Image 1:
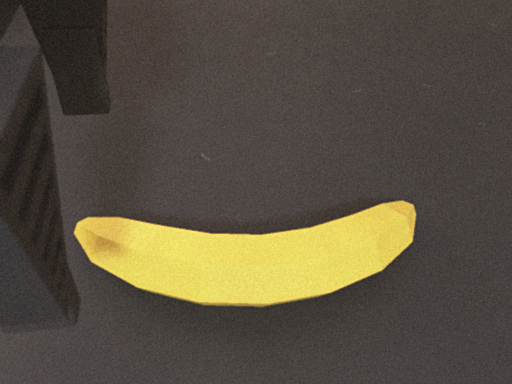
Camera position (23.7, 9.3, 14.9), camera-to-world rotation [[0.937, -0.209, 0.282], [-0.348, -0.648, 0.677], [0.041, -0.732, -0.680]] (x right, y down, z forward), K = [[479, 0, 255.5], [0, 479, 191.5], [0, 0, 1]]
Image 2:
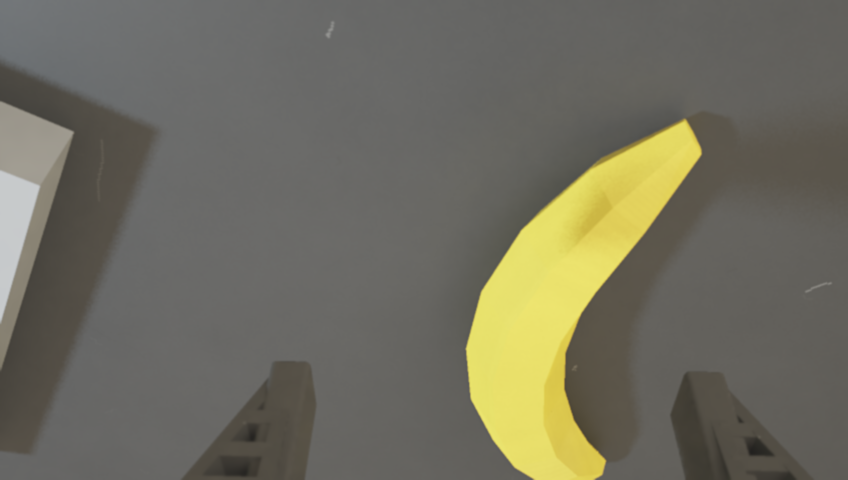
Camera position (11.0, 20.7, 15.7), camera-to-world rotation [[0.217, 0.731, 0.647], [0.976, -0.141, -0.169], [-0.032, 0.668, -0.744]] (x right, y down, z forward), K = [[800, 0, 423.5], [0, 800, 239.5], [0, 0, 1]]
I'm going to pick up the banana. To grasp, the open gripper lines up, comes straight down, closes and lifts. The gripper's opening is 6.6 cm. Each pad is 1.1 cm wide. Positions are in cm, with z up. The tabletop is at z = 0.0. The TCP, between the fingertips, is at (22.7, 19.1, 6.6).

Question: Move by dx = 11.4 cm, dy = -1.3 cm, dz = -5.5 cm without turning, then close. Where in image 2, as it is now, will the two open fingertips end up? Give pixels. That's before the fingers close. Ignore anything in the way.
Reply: (403, 467) and (604, 473)

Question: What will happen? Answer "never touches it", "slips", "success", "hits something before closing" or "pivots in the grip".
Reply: slips

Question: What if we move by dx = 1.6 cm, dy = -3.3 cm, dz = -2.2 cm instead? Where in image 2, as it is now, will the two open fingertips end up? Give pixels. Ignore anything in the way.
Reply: (209, 367) and (505, 375)
